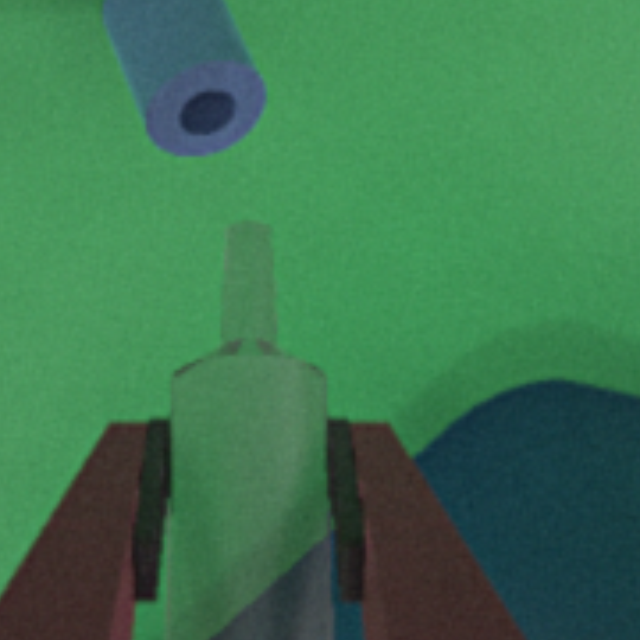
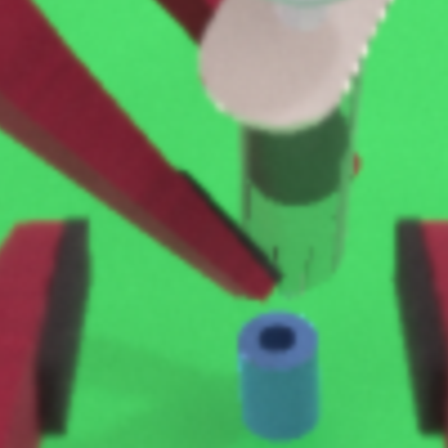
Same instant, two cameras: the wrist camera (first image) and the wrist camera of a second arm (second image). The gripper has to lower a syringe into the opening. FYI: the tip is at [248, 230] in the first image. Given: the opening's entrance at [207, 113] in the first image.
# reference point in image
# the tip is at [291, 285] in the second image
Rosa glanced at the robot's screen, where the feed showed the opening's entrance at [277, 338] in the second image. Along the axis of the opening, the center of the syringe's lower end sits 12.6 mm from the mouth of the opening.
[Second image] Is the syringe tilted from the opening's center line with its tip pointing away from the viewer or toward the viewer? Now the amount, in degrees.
24.0 deg away
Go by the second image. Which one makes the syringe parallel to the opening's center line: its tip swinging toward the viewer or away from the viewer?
toward
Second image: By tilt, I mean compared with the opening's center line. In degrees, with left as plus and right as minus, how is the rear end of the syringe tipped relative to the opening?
-1.6°
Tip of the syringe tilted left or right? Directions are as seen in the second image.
Left
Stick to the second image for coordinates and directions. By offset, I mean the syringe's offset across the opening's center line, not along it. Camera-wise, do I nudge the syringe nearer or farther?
farther
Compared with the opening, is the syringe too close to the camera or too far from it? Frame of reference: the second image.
Too close
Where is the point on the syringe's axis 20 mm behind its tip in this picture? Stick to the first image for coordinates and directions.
[248, 440]
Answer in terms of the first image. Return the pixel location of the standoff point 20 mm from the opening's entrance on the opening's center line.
[276, 269]
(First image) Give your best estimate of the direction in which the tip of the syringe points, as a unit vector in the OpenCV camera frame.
[0.00, -0.95, 0.31]
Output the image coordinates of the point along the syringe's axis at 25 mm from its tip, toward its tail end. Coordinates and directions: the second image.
[294, 211]
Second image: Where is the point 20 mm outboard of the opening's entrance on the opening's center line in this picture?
[272, 238]
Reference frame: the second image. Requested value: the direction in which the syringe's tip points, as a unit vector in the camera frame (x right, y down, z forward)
[0.01, 0.43, 0.90]
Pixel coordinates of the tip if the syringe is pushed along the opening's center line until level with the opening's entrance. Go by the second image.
[293, 347]
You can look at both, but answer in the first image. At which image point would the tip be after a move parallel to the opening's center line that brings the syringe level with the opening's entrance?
[208, 136]
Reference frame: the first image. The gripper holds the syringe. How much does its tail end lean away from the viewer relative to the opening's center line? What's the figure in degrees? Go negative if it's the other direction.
11.4
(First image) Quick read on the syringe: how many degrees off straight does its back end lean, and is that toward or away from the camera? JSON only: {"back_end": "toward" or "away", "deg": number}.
{"back_end": "away", "deg": 11.4}
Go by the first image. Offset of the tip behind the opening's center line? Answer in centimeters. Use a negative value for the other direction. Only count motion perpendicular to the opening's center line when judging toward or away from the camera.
0.3
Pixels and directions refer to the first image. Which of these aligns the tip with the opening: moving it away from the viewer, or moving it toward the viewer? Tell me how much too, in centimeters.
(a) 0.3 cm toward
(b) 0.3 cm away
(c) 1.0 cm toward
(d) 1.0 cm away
a
